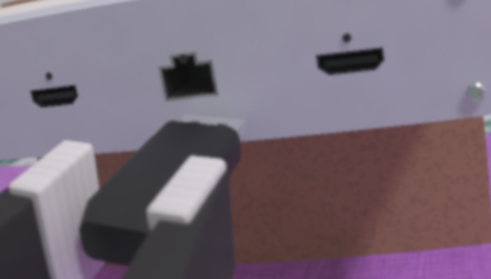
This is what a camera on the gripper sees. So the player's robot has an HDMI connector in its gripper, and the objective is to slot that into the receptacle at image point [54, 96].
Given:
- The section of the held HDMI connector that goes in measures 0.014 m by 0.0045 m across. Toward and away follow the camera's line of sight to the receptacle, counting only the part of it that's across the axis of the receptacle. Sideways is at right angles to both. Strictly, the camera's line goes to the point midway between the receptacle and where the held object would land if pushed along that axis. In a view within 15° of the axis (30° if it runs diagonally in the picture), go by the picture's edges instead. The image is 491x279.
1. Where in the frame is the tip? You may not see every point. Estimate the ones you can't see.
(215,126)

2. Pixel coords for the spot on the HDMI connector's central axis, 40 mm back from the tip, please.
(140,216)

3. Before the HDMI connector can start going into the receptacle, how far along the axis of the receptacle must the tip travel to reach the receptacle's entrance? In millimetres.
1 mm

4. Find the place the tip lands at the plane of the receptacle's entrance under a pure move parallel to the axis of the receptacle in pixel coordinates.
(217,124)

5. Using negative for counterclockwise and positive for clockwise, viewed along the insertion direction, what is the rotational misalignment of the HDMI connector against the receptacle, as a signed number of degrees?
+11°

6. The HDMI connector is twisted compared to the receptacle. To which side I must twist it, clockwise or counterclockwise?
Counterclockwise

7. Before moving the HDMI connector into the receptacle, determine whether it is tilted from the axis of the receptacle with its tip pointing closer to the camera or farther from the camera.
Closer

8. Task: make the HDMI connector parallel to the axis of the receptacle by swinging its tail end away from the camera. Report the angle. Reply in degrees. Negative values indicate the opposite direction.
-3

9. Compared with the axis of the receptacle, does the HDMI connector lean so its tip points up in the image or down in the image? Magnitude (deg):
Up, 2°

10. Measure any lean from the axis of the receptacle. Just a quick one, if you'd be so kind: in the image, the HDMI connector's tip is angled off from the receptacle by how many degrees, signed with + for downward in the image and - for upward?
-2°

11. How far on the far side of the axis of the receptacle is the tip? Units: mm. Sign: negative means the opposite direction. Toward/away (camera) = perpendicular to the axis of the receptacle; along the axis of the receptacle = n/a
-33

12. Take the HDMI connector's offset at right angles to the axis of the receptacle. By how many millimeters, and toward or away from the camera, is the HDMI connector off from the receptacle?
33 mm toward the camera.

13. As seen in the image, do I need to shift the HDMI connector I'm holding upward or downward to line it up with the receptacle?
upward

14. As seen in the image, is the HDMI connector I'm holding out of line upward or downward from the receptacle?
downward
